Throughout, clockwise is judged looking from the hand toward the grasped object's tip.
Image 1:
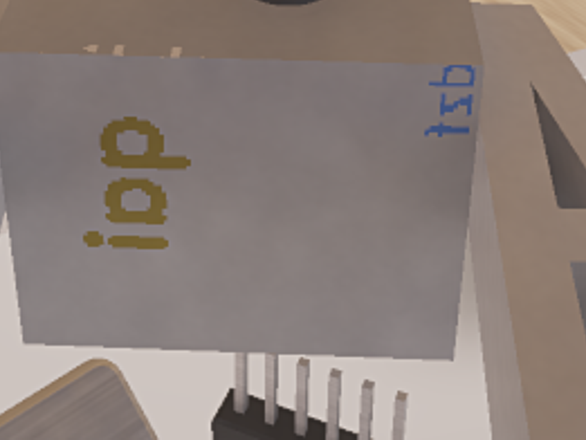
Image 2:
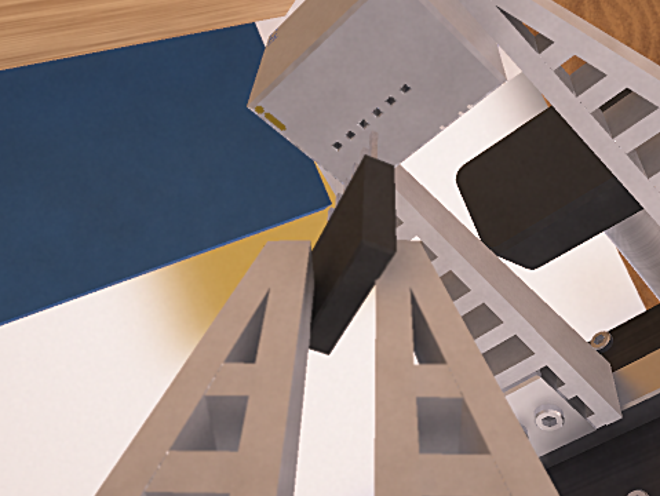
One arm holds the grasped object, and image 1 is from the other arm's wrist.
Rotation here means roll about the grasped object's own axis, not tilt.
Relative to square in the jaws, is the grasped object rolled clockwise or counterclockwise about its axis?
clockwise
